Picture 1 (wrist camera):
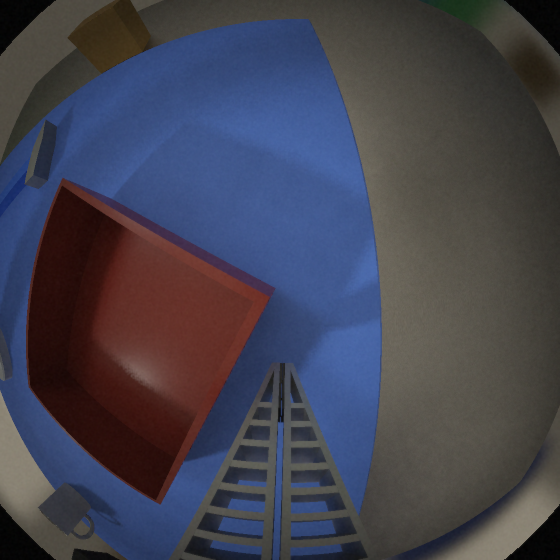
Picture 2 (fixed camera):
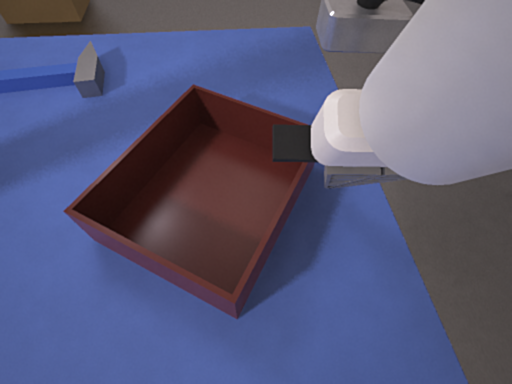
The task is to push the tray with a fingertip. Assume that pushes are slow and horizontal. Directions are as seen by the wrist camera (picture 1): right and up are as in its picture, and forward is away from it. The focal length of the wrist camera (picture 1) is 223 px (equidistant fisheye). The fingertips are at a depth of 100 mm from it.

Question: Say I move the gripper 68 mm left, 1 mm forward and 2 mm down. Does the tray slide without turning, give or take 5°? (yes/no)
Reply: yes

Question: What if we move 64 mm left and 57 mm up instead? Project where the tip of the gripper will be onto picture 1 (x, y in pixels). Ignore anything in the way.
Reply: (155, 252)

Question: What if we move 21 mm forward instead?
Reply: (281, 357)

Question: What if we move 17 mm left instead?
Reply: (246, 371)

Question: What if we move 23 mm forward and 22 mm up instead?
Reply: (281, 318)

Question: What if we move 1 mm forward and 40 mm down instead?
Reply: (281, 435)
